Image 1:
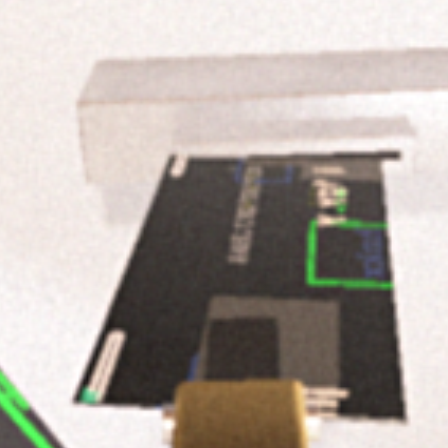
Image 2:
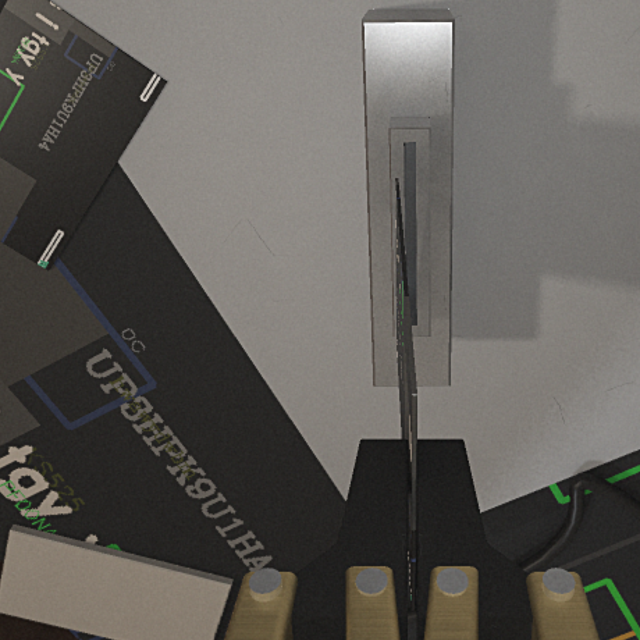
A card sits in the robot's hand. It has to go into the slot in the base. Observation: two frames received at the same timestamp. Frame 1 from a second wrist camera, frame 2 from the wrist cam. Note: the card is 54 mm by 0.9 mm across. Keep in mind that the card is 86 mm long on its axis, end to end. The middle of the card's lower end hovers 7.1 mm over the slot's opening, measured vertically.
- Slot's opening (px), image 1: (294, 159)
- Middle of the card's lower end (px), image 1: (274, 158)
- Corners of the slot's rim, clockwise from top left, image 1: (187, 157), (401, 149), (401, 160), (188, 168)
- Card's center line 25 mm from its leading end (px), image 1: (266, 211)
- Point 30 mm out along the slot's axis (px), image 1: (304, 215)
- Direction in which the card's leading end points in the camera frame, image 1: [0.11, -0.42, 0.90]
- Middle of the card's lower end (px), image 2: (397, 266)
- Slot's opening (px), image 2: (410, 238)
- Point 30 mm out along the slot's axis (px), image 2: (410, 282)
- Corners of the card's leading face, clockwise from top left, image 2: (395, 182), (398, 182), (399, 340), (396, 340)
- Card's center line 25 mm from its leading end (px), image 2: (400, 317)
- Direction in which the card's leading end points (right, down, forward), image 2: [-0.05, -0.47, 0.88]
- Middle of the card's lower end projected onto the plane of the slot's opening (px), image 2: (397, 256)
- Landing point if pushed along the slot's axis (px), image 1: (273, 147)
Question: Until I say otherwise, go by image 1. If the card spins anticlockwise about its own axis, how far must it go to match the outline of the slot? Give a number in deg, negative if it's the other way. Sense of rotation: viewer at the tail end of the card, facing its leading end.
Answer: 1
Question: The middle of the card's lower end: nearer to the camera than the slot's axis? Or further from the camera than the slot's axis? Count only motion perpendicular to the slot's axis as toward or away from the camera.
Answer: Nearer
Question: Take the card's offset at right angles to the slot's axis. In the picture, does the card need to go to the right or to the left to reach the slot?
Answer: It needs to go to the right.
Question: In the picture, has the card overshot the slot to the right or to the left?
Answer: It has overshot to the left.
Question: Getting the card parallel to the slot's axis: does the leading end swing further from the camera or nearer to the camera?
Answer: Further
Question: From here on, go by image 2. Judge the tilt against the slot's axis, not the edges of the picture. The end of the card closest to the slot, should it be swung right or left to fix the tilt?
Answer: It should be swung right.
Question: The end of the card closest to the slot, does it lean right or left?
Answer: It leans left.
